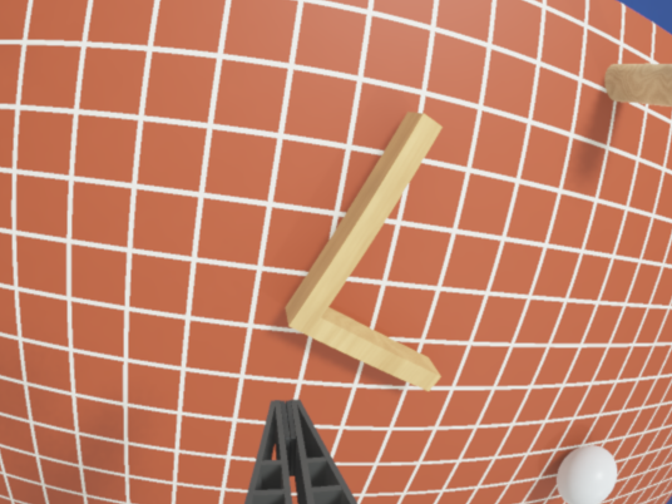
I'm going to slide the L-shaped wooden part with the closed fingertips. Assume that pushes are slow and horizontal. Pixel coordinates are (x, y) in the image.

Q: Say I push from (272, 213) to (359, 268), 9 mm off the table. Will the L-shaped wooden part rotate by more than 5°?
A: No.
